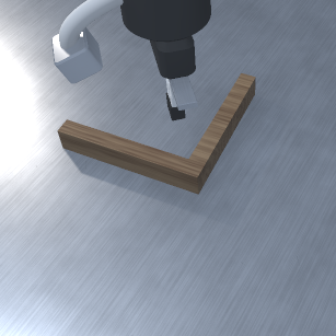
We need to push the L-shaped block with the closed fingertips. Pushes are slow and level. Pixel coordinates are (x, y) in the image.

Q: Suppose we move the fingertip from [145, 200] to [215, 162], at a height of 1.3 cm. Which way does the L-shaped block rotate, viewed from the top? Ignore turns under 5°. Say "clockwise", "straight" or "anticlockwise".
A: anticlockwise
